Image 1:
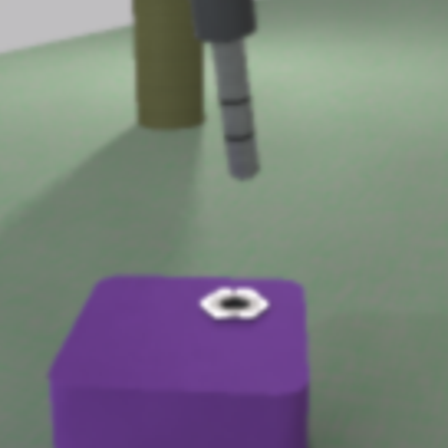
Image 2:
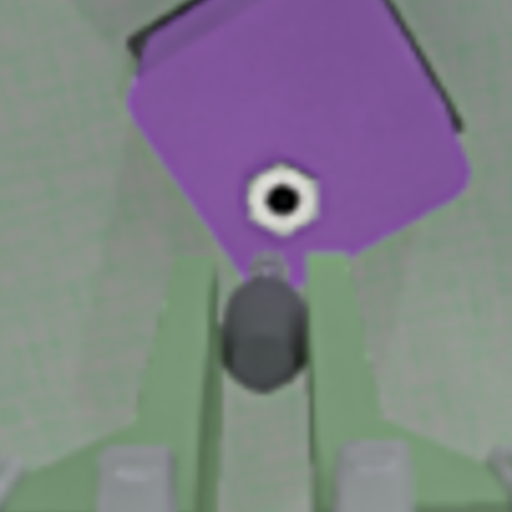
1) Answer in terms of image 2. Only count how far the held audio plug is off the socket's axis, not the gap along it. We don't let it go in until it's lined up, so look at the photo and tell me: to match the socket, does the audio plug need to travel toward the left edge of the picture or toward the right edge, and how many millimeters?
Toward the right edge, 2.4 mm

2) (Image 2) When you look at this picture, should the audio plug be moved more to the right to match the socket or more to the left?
right

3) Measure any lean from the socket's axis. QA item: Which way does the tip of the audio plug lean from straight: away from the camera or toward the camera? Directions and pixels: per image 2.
The tip leans 12° away from the camera.

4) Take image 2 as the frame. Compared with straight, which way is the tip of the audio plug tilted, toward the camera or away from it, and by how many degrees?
Away from the camera, 12°
